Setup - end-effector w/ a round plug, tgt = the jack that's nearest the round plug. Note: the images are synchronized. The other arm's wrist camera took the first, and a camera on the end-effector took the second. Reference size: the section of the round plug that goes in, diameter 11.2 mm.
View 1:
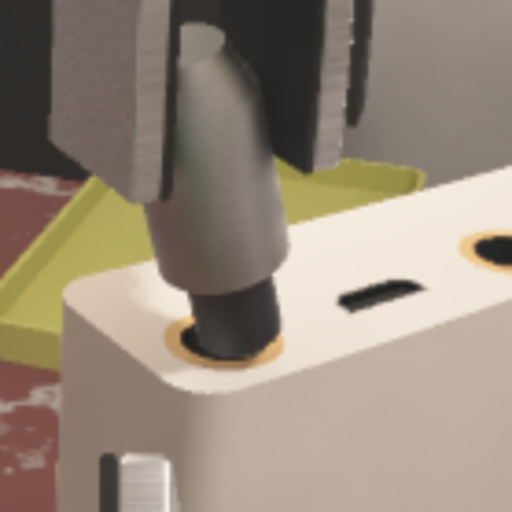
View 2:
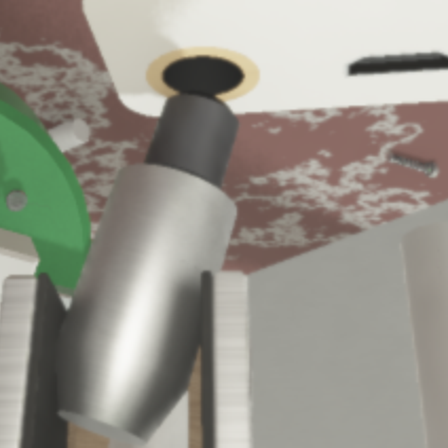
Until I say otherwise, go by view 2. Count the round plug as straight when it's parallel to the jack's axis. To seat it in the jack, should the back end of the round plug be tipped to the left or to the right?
right
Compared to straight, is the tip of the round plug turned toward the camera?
Yes
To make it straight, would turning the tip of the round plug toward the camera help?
No
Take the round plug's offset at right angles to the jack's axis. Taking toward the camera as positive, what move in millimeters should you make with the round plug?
4.3 mm
